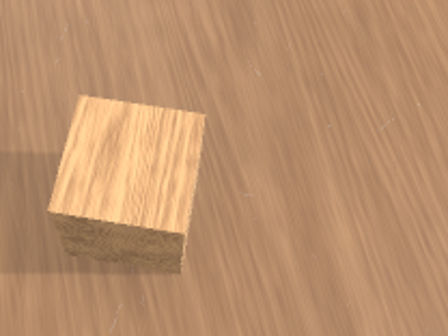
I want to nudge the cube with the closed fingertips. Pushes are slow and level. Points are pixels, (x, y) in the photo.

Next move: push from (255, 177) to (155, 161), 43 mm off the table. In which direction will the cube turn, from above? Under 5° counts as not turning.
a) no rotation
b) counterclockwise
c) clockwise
b
